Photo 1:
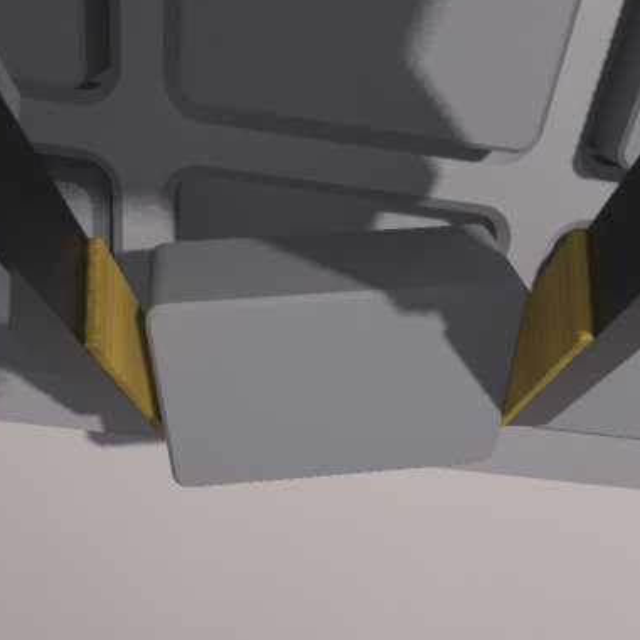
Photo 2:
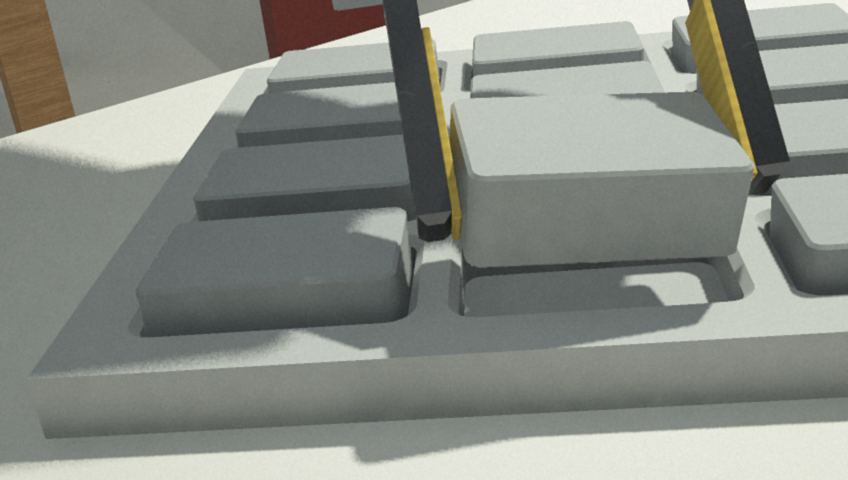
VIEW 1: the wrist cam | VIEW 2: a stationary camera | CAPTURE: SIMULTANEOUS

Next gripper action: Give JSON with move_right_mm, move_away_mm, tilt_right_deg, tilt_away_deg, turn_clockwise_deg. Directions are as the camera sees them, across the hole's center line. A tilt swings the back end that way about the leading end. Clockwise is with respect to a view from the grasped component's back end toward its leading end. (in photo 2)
{"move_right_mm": 1.1, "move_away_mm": 0.6, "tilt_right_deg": -8, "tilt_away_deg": 7, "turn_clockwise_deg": 8}

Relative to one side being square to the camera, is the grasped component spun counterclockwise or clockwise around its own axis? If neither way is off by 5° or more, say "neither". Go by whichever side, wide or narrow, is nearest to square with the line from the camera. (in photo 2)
Counterclockwise
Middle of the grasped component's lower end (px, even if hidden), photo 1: (321, 326)
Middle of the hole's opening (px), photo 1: (326, 301)
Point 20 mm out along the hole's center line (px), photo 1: (330, 346)
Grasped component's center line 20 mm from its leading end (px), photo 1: (338, 393)
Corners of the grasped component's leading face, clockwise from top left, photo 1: (152, 245), (486, 226), (458, 391), (179, 413)
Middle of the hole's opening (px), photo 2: (592, 261)
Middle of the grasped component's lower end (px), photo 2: (585, 218)
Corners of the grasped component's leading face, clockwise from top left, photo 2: (450, 183), (685, 174), (735, 256), (469, 268)
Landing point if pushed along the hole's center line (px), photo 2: (587, 263)
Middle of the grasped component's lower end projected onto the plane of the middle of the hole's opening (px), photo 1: (319, 303)
